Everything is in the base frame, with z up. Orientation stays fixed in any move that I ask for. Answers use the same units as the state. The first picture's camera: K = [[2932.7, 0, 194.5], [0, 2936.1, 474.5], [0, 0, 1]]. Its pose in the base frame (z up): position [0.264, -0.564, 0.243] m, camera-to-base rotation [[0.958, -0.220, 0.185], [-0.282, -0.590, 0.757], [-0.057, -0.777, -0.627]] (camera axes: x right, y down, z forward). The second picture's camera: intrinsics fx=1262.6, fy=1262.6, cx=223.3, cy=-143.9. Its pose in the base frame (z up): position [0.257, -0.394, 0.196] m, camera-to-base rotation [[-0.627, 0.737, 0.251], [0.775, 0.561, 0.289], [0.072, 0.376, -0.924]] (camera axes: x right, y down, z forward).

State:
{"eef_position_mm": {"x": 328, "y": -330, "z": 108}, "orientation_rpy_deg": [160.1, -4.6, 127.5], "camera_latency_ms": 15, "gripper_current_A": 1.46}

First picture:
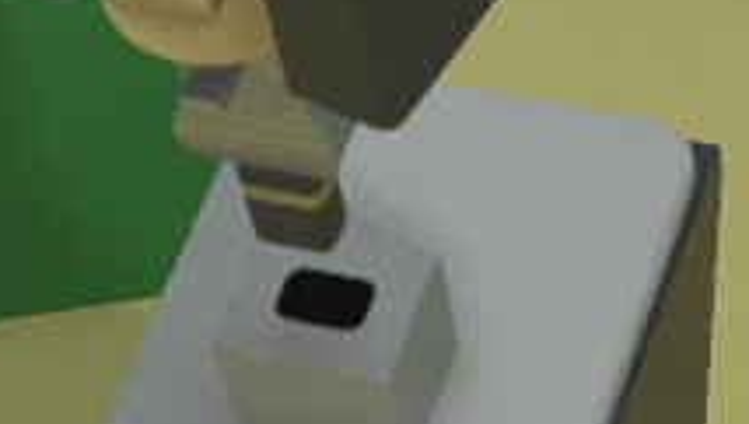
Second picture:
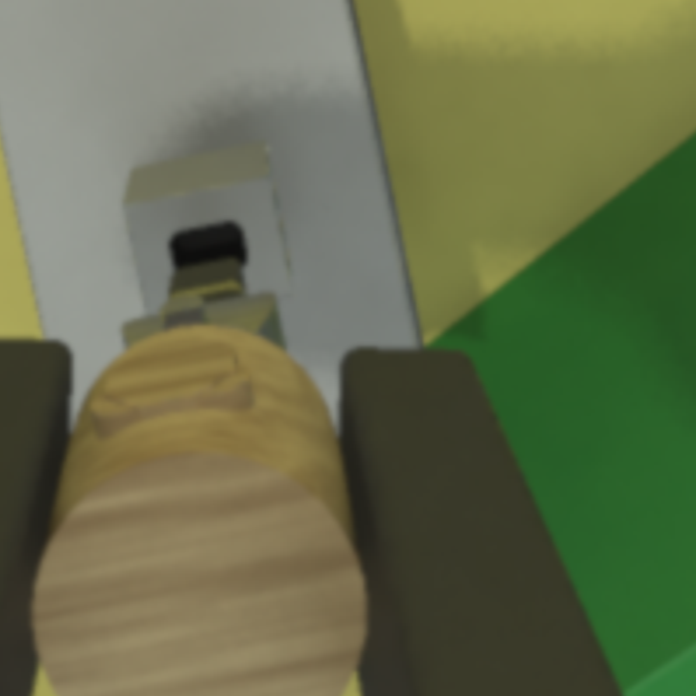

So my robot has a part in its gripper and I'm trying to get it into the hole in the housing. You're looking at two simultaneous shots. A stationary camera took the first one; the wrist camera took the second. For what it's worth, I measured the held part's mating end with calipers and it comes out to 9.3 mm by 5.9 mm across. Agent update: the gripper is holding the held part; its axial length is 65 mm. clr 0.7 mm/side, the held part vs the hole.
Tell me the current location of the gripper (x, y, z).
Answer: {"x": 328, "y": -330, "z": 108}

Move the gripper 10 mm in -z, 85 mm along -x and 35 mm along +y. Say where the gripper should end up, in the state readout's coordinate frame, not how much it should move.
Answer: {"x": 243, "y": -295, "z": 98}
